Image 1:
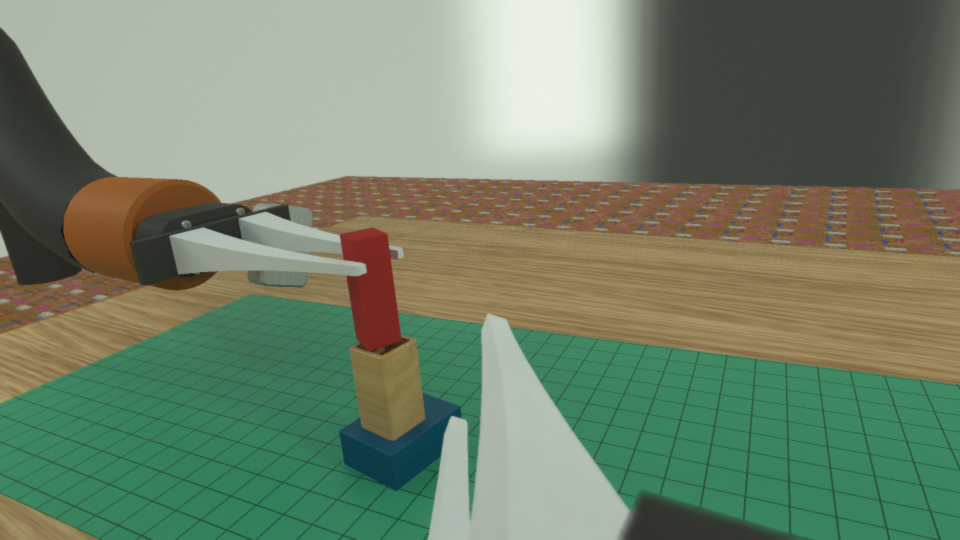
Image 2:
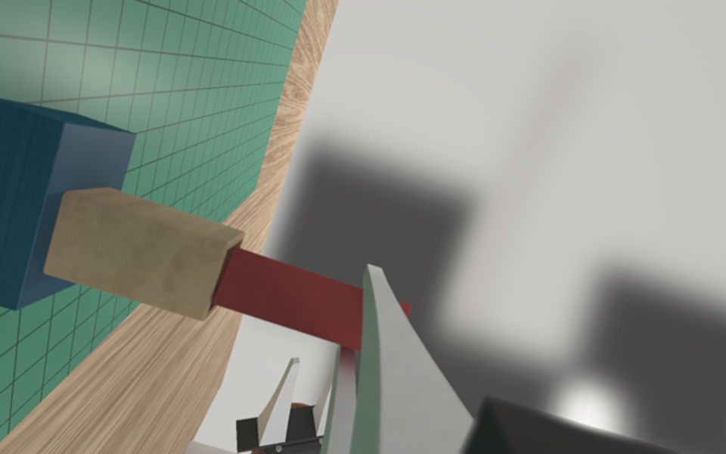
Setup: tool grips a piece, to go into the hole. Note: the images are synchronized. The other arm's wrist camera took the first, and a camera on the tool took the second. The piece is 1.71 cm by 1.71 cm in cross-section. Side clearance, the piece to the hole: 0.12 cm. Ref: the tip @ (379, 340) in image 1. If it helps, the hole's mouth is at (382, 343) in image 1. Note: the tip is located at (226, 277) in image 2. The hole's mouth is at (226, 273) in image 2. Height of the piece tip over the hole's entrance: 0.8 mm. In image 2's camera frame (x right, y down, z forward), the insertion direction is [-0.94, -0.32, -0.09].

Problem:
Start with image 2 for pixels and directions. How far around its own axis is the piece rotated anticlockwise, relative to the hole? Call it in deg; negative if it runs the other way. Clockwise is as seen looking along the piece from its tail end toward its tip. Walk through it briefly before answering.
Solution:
Across its tip, its midline runs from (216, 303) to (236, 251)
Matched to the hole, that would run from (218, 301) to (234, 252)
So it's rolled about 21° clockwise
Final answer: -21

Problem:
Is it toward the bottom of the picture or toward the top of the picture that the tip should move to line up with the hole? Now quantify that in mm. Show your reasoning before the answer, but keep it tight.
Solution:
Tip at (226, 277), hole at (226, 273)
Gap along the axis ≈ 0.8 mm
Pushed straight in, it lands at (224, 276)
Its miss has a component of 3.0 px toward the bottom of the picture
Scale that way ≈ 3.37 px/mm
Offset = 3.0 / 3.37 = 0.9 mm
Final answer: up, 0.9 mm

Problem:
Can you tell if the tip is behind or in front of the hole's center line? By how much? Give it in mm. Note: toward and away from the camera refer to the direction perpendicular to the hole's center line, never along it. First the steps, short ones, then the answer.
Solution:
Image 2: tip at (226, 277), hole at (226, 273)
Image 1: tip at (379, 340), hole at (382, 343)
Let g be the gap along the axis, d the offset away from image 2's camera, and s the offset downward in image 2
s ≈ 0.9 mm
In image 2 it looks 0.4 mm out along the axis: 0.99 g + 0.16 d = 0.4
In image 1 it looks 1.4 mm out along the axis: 0.91 g - 0.38 d - 0.15 s = 1.4
Solving: g = 0.8 mm, d = -2.2 mm
Final answer: in front, 2.2 mm

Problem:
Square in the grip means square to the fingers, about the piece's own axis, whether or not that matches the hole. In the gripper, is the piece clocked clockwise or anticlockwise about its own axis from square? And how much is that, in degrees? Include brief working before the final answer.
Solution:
Across its tip, its midline runs from (216, 303) to (236, 251)
Square in the fingers, that would run from (219, 300) to (233, 252)
So it's rolled about 27° clockwise
Final answer: clockwise, 27°

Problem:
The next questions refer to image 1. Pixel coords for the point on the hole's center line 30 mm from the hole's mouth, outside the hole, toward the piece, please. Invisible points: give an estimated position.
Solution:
(375, 285)

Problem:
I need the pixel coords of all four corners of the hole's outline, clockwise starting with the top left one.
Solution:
(354, 346), (383, 332), (410, 340), (381, 355)

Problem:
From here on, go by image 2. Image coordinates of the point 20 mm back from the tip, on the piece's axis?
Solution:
(290, 297)

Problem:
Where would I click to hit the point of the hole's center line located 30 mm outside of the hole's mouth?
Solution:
(319, 303)

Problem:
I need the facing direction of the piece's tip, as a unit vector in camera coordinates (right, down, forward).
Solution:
[-0.94, -0.33, -0.09]

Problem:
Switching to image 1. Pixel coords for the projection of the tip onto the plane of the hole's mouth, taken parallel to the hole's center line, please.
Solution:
(379, 342)

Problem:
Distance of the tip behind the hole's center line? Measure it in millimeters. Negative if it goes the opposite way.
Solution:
1.8
